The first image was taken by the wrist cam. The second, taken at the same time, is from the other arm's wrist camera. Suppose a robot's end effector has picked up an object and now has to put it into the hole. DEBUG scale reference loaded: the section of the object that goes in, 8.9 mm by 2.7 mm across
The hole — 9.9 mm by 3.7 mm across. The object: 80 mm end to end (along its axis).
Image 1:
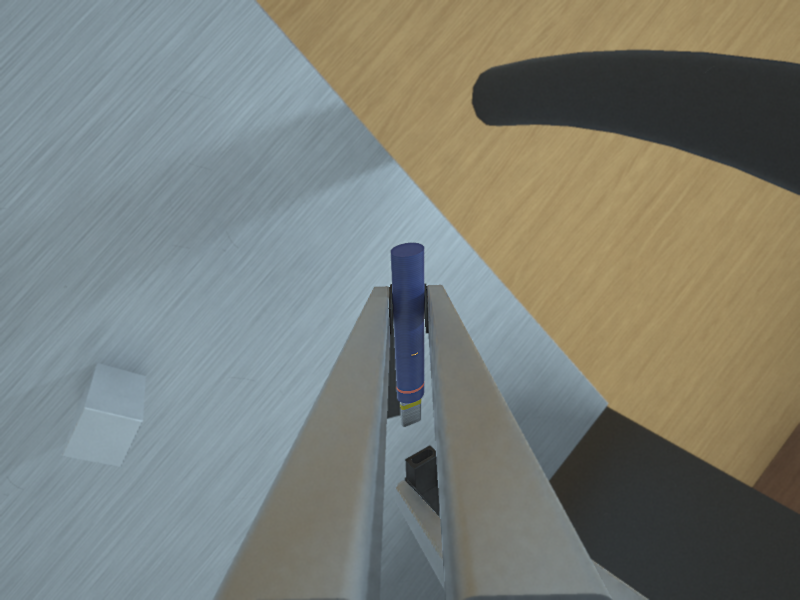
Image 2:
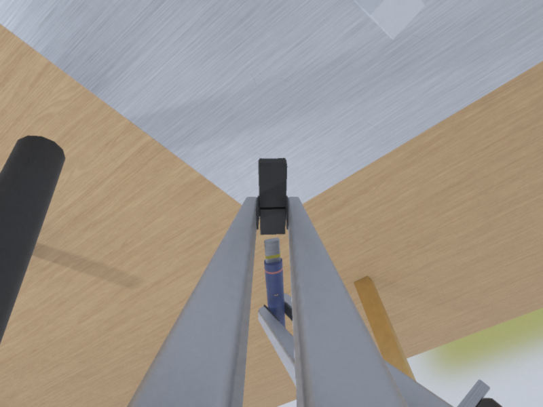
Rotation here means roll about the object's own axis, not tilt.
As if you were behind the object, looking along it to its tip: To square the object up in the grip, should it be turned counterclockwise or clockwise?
Clockwise
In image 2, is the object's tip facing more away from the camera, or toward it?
Toward
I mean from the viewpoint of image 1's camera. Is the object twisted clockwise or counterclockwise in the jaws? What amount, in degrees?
Counterclockwise, 26°
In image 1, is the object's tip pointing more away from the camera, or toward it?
Away
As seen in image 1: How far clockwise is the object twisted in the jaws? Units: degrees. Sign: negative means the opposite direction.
-26
